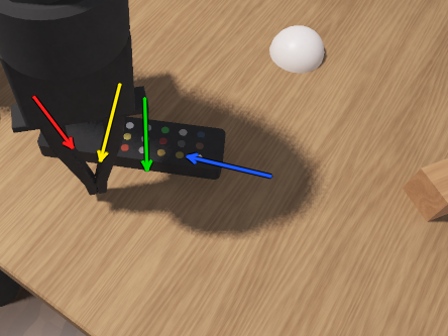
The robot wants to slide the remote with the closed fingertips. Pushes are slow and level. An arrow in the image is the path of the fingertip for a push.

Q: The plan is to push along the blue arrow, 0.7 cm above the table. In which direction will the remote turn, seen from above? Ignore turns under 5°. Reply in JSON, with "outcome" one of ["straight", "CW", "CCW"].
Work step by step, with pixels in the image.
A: The push goes from [270, 176] to [188, 156].
In the image, it goes mostly left.
The center of mass is at [132, 142].
The push's line passes through the center of mass.
Pushing left, through the center of mass, slides it with almost no turn.
Answer: {"outcome": "straight"}
